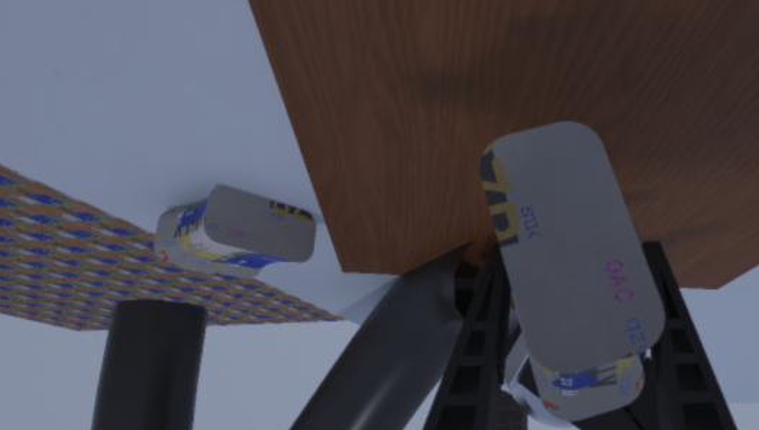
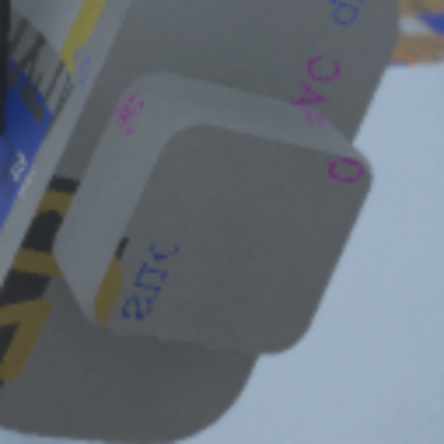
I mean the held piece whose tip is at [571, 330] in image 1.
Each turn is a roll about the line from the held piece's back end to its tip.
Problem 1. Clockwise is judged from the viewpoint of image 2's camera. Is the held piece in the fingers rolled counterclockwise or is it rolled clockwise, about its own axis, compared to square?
Clockwise
